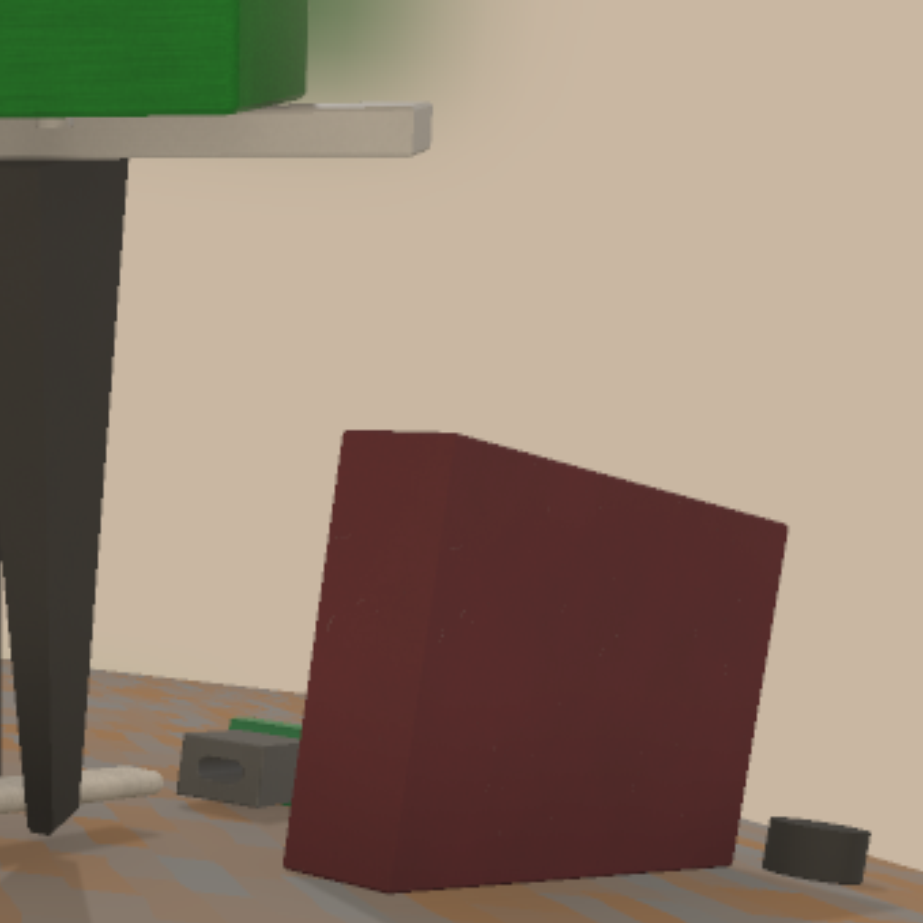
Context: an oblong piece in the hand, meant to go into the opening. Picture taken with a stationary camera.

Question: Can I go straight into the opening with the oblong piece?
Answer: Yes. It's lined up and straight, so push it straight in.
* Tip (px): (139, 780)
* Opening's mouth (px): (219, 770)
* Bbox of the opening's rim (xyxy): [197, 757, 242, 783]
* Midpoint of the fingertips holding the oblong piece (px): (14, 818)
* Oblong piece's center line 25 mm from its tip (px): (85, 786)
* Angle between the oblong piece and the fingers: 69.5°
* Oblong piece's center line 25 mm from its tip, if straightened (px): (85, 787)
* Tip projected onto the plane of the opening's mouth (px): (219, 770)
